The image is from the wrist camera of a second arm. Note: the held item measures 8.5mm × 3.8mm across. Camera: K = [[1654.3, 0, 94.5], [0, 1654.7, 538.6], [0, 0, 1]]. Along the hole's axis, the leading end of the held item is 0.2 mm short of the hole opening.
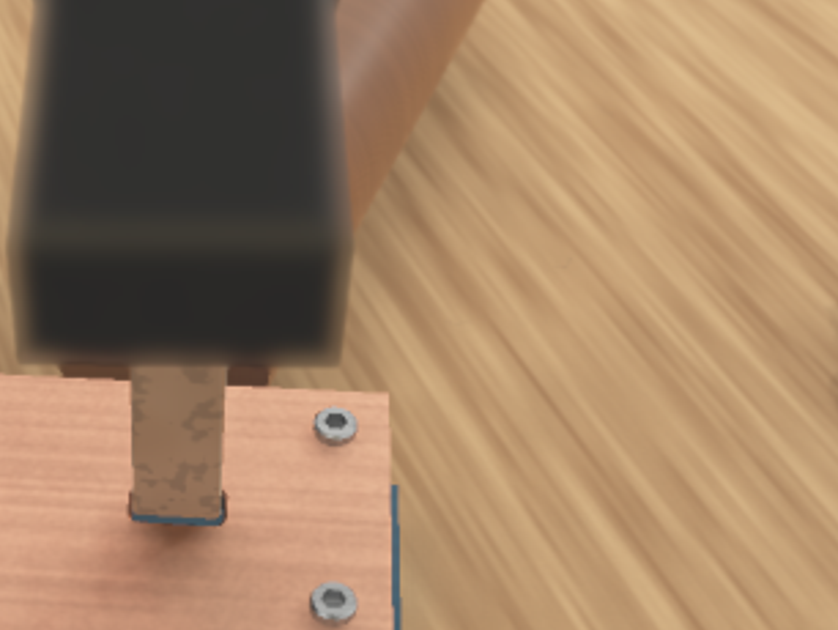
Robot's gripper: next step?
It's lined up and straight, so push it straight in.
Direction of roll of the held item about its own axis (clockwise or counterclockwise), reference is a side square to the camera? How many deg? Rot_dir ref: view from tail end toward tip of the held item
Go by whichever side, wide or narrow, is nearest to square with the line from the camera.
Clockwise, 3.4°
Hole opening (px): (177, 504)
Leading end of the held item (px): (177, 501)
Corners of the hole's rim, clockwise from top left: (133, 485), (225, 490), (222, 524), (129, 519)
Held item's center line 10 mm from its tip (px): (177, 433)
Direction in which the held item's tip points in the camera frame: [0.03, 0.62, 0.78]
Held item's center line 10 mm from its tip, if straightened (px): (178, 433)
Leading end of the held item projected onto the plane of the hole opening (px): (177, 502)
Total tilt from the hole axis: 0.2°
